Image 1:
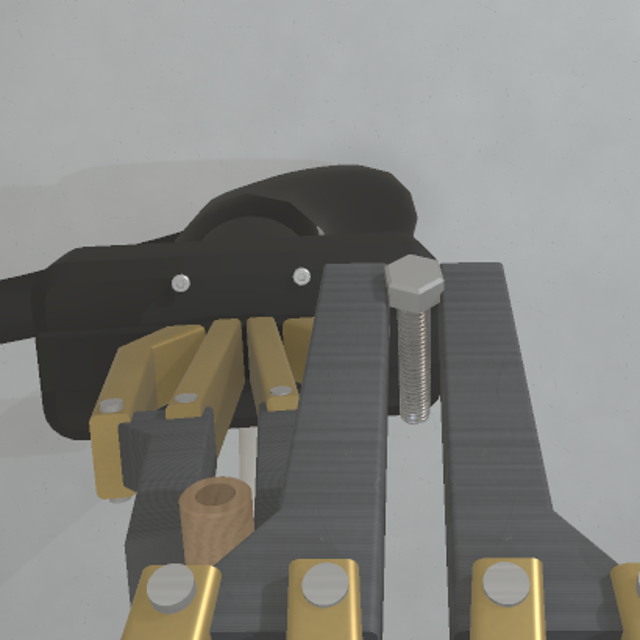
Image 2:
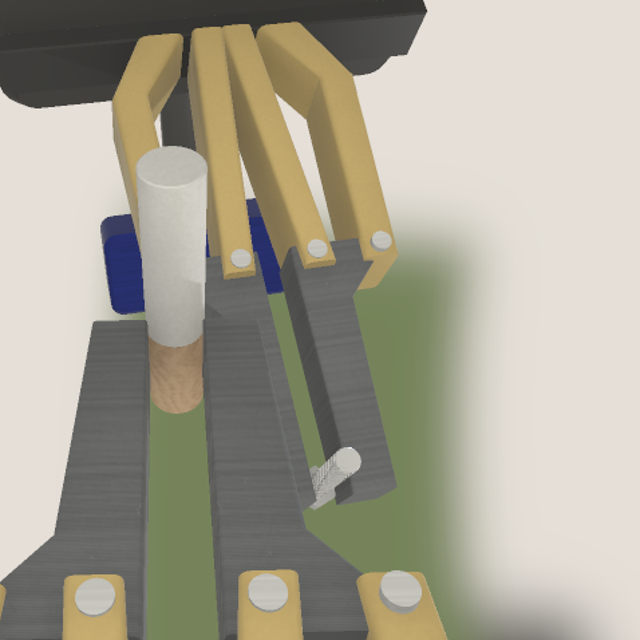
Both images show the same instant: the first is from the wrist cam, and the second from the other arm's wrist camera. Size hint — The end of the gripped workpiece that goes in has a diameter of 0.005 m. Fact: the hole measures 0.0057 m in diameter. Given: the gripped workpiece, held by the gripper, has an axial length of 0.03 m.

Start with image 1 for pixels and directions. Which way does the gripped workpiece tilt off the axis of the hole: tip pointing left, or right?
right

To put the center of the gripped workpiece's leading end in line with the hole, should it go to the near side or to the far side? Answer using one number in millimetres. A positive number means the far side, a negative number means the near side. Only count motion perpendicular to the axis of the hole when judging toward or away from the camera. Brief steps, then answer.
Image 1: tip at x=414, y=414, hole at x=215, y=494
Image 2: tip at x=348, y=459, hole at x=176, y=393
Let g be the gap along the axis, d the offset away from image 1's camera, and s the offset to the right in image 1
s ≈ 30.6 mm
In image 1 it looks 8.2 mm out along the axis: 0.84 g + 0.53 d - 0.07 s = 8.2
In image 2 it looks 12.9 mm out along the axis: 0.61 g + 0.79 d - 0.03 s = 12.9
Solving: g = 2.5 mm, d = 15.6 mm
So: -15.6

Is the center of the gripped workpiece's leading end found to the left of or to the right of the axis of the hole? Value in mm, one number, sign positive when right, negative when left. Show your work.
Tip at x=414, y=414, hole at x=215, y=494
Gap along the axis ≈ 2.4 mm
Pushed straight in, it lands at x=414, y=427
Its miss has a component of 201.1 px right
Scale that way ≈ 6.57 px/mm
Offset = 201.1 / 6.57 = 30.6 mm
So: 30.6

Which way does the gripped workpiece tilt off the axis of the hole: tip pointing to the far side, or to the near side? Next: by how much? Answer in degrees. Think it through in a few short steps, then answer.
If it were straight, the gripped workpiece would be seen about 62° from end-on
It's seen about 41° from end-on
Its tail end leans 62 - 41 = 21° to the near side, so its tip points to the far side
So: far side, 21°
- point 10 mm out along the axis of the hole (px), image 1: x=210, y=432
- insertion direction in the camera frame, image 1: [0.00, 0.95, 0.33]
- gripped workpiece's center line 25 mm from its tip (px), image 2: x=317, y=485
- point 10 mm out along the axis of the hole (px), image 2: x=177, y=423
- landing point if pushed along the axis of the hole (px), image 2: x=350, y=452
